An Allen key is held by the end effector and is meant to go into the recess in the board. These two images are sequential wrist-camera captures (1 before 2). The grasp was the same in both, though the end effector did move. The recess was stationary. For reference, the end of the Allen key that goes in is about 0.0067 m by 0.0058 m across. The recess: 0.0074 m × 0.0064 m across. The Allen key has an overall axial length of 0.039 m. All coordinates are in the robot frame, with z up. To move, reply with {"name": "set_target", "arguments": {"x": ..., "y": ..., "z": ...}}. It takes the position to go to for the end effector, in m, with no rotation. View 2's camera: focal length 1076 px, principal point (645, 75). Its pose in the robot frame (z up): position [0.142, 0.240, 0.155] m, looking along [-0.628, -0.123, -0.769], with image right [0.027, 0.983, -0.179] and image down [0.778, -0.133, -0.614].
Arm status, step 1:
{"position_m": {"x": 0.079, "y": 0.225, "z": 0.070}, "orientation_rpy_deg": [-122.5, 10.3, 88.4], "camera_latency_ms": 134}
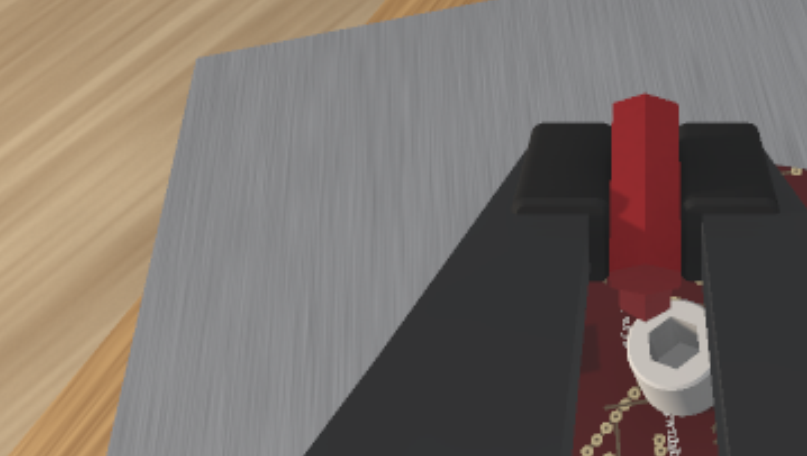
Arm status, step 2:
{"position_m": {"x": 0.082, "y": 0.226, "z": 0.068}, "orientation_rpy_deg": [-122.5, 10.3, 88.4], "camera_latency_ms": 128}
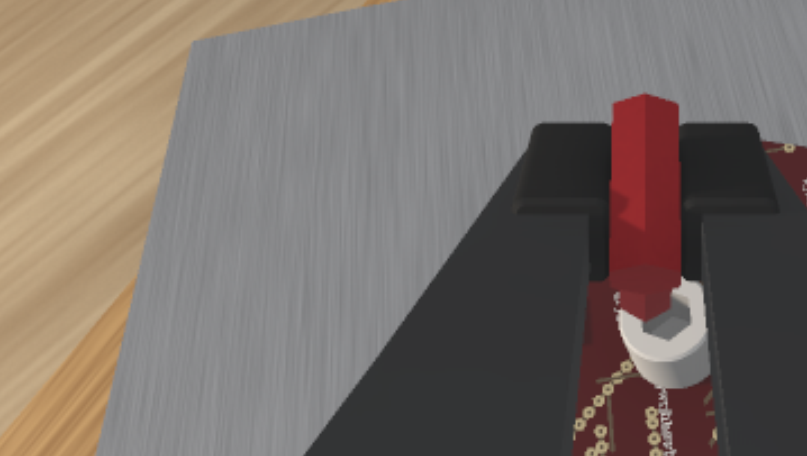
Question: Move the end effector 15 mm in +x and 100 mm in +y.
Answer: {"name": "set_target", "arguments": {"x": 0.097, "y": 0.326, "z": 0.068}}
